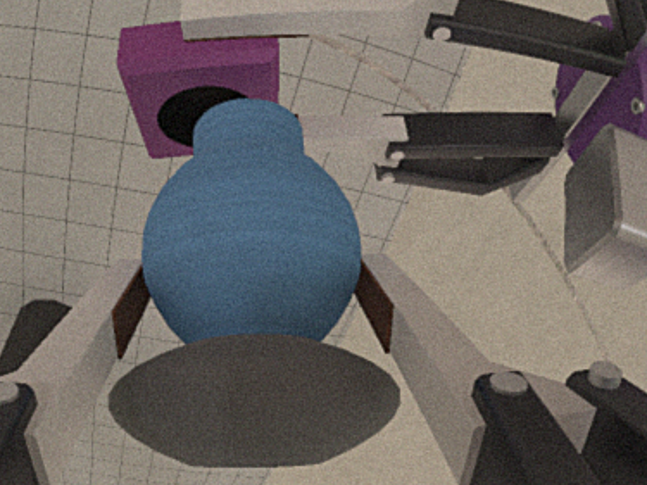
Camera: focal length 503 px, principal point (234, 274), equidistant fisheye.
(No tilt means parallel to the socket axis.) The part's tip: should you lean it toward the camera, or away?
away
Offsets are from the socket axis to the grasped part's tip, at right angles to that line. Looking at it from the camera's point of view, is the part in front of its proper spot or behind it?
front
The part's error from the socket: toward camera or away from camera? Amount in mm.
Toward camera, 8.6 mm.
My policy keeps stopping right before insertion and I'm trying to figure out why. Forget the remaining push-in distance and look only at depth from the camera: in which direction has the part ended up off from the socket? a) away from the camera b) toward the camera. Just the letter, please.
b
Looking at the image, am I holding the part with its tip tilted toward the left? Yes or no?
No
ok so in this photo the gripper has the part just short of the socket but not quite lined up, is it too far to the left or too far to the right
too far to the right
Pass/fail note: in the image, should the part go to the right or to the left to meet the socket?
To the left
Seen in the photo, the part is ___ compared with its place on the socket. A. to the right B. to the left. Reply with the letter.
A
